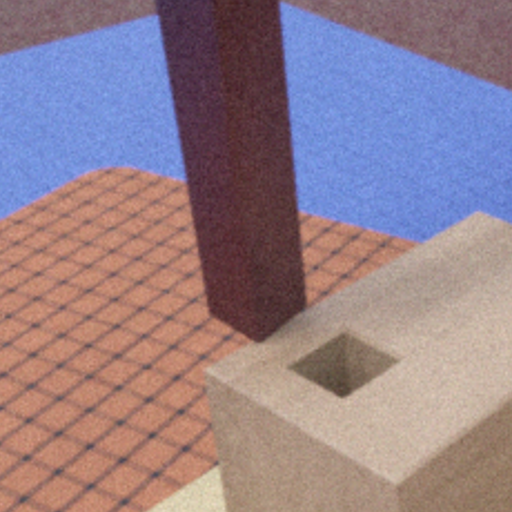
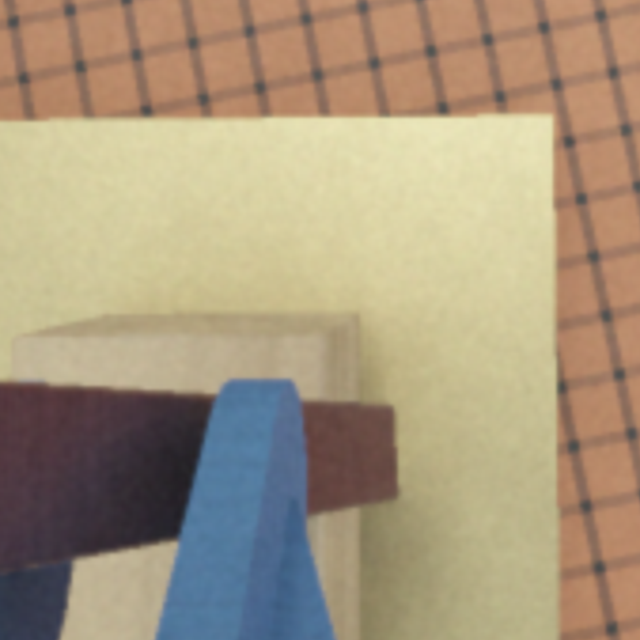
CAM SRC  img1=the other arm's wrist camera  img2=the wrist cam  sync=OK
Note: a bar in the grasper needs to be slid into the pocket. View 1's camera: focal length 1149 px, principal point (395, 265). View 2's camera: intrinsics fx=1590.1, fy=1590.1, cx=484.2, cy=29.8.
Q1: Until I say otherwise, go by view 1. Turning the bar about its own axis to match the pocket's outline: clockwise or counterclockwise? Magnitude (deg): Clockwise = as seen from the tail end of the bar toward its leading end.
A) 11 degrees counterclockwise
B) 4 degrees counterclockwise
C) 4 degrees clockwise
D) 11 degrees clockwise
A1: C
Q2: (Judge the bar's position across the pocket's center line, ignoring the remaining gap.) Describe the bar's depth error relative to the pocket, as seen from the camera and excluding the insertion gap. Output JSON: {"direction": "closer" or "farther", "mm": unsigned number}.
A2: {"direction": "farther", "mm": 12.4}
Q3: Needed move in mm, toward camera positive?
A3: 12.4 mm
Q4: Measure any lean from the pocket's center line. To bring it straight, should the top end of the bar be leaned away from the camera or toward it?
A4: Lean it 12 degrees away from the camera.
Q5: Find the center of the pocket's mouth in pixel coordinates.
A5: (343, 360)
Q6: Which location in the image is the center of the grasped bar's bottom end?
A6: (258, 308)
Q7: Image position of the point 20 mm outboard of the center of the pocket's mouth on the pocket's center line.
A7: (331, 224)
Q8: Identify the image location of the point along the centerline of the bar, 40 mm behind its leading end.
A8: (225, 56)
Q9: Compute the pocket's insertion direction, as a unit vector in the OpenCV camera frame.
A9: [0.05, 0.86, 0.51]
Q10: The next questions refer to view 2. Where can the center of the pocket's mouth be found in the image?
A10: (202, 455)
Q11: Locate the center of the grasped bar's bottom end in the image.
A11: (351, 454)
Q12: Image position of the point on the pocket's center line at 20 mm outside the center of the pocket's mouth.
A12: (162, 486)
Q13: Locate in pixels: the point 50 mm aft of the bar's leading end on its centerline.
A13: (183, 465)
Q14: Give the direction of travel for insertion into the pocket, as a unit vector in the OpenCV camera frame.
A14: [0.02, 0.12, 0.99]
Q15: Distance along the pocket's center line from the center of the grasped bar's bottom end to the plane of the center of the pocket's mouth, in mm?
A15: 1.5 mm
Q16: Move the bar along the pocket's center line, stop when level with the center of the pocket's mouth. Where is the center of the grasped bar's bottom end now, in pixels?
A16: (352, 452)
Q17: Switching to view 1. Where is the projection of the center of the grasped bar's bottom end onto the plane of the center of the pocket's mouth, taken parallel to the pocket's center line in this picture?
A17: (259, 317)
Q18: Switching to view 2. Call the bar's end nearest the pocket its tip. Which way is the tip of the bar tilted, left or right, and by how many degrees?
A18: Right, 9 degrees
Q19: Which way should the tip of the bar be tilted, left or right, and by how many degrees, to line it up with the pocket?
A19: Left, 9 degrees
